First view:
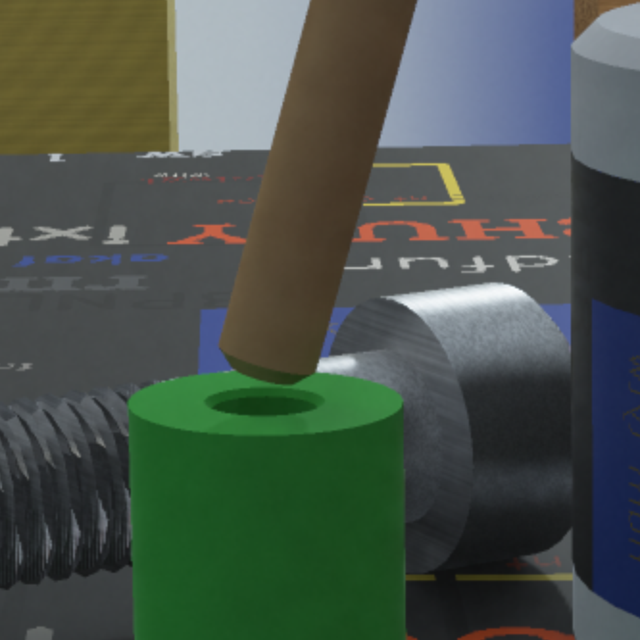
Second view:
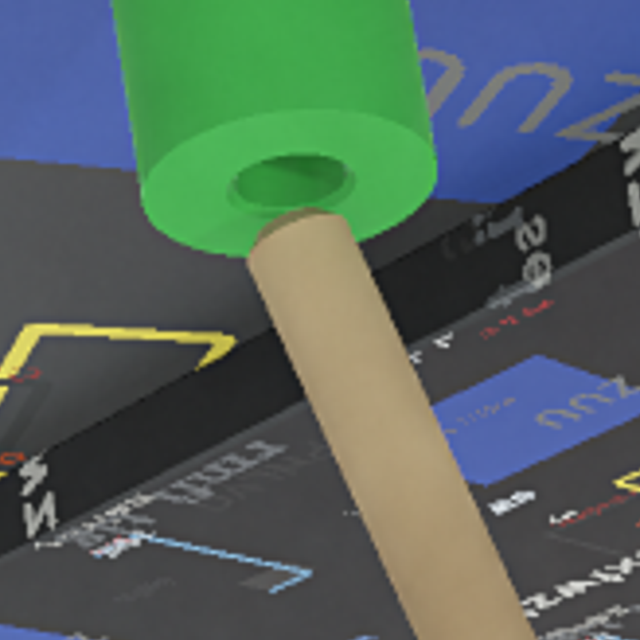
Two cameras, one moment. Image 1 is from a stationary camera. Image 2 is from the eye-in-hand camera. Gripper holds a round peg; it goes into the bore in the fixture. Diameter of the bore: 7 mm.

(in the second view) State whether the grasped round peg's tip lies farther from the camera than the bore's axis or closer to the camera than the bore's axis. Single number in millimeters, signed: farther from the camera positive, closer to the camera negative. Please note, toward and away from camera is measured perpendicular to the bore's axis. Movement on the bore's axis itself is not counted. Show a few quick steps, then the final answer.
The second view: leading end at (289,225), bore at (291,187)
The first view: leading end at (262,374), bore at (264,401)
Let g be the gap along the axis, d the offset away from the second view's camera, and s the offset to the right in the second view
s ≈ -0.5 mm
In the second view it looks 2.2 mm out along the axis: 0.89 g + 0.46 d = 2.2
In the first view it looks 1.8 mm out along the axis: 0.97 g - 0.22 d + 0.1 s = 1.8
Solving: g = 2.1 mm, d = 0.8 mm
Answer: 0.8

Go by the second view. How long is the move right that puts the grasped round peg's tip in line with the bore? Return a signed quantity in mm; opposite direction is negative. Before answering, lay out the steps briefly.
Leading end at (289,225), bore at (291,187)
Gap along the axis ≈ 2.1 mm
Pushed straight in, it lands at (284,194)
Its miss has a component of 8.0 px left
Scale that way ≈ 16.33 px/mm
Offset = 8.0 / 16.33 = 0.5 mm
Answer: 0.5

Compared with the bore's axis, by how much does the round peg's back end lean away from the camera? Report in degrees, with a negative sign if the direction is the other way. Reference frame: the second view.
6

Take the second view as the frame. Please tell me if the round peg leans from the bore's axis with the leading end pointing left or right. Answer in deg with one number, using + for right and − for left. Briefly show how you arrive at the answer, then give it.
Leading end at (289,225)
20 mm back along its center line: (423,519)
If it were straight, that would be at (340,532)
The difference has a component of 84.3 px right
At about 16.49 px/mm, that's 84.3 / 16.49 = 5.1 mm
Its back end leans asin(5.1 / 20) = 15° that way, so its leading end points left
Answer: -15

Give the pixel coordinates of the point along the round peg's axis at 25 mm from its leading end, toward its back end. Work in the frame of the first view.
(361,8)

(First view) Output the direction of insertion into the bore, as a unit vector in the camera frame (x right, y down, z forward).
[0.04, 0.99, 0.15]

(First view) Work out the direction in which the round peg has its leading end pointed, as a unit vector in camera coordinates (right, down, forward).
[-0.24, 0.96, 0.16]

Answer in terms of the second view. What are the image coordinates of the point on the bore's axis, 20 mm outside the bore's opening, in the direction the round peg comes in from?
(342,494)

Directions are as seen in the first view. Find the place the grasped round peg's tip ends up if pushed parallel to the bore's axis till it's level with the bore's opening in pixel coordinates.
(263,404)

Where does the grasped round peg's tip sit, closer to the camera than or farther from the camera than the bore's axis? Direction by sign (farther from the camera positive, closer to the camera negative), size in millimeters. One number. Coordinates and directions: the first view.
-1.0

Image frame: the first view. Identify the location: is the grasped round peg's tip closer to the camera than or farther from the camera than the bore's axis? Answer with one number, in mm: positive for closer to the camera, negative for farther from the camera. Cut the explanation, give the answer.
1.0
